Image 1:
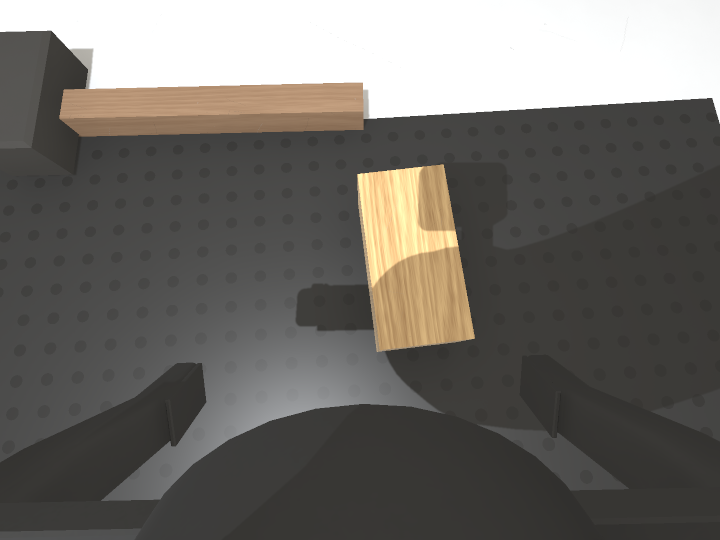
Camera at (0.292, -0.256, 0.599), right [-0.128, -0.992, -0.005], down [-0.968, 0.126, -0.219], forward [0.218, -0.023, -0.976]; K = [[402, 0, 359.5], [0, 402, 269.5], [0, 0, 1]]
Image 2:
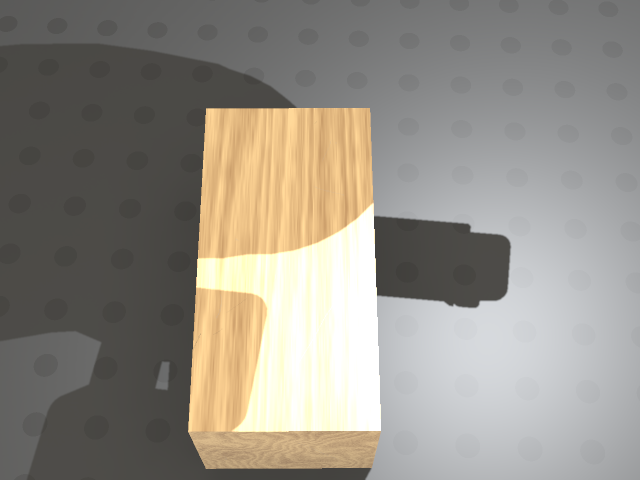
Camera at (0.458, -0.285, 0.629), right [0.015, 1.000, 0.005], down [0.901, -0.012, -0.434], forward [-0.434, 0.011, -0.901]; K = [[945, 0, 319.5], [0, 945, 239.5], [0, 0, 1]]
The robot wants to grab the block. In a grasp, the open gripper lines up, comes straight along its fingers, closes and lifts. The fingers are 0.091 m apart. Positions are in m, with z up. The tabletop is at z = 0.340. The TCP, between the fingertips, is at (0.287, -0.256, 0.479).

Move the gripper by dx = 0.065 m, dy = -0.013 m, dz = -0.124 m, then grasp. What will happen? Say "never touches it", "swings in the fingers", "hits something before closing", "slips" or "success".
hits something before closing

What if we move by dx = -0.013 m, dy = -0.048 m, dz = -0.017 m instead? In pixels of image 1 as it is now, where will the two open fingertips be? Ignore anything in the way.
(373, 399) and (652, 393)

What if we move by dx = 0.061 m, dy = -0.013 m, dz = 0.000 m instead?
(237, 183) and (520, 176)

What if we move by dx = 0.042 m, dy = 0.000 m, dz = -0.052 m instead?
(244, 277) and (453, 272)

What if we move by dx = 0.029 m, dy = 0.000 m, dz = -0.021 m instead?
(223, 295) and (480, 289)

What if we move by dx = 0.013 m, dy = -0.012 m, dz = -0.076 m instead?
(288, 343) and (478, 338)

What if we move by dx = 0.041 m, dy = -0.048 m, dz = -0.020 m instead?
(354, 246) and (606, 240)

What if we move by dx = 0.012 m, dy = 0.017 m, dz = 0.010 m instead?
(124, 345) and (462, 338)
